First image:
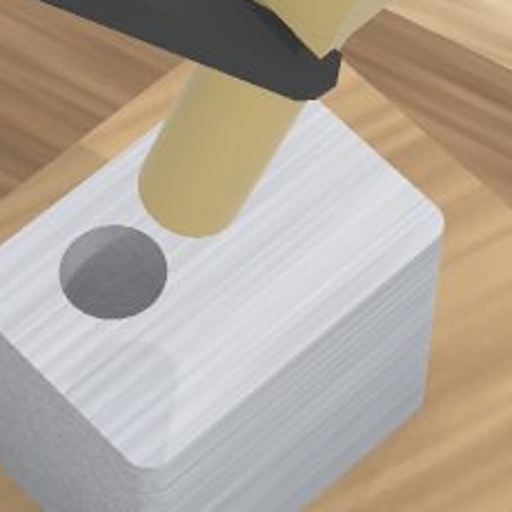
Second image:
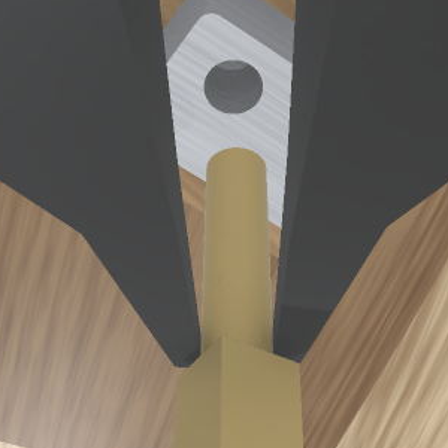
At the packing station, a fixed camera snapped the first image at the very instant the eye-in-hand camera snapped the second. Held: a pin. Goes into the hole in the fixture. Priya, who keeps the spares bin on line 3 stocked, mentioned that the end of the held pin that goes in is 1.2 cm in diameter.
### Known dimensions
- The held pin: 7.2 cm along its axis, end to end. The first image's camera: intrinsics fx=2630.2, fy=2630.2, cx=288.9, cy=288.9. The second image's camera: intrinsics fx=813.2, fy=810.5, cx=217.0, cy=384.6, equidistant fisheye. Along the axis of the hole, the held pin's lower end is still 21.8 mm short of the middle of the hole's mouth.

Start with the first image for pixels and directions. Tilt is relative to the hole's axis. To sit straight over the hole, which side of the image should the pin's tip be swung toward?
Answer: Right

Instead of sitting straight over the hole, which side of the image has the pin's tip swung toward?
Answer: Left

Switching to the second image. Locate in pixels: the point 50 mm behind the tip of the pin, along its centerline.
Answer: (237, 380)

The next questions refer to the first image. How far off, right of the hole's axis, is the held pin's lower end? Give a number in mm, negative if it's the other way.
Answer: 9.4

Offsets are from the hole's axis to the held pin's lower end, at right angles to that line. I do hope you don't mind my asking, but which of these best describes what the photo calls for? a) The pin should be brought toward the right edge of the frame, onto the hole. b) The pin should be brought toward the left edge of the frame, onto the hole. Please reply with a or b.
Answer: b

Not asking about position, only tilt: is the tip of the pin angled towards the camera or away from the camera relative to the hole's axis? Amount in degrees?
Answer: Away, 5°

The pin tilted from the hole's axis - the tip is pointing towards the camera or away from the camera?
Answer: Away

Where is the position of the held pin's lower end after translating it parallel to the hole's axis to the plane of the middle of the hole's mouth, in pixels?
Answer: (194, 284)

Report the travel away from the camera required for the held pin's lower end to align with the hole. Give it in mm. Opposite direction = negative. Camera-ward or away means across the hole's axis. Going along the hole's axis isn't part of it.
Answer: 2.5

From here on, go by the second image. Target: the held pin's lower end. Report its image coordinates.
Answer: (236, 169)

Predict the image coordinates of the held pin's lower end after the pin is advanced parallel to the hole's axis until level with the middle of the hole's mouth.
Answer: (234, 127)

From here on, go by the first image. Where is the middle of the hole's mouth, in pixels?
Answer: (113, 271)

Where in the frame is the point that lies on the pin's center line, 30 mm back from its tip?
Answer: (264, 57)

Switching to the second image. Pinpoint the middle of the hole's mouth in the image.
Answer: (233, 87)

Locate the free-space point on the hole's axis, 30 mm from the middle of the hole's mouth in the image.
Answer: (235, 142)

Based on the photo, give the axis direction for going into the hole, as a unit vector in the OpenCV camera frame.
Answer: [0.00, -0.66, 0.75]

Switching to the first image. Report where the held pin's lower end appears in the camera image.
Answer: (190, 188)
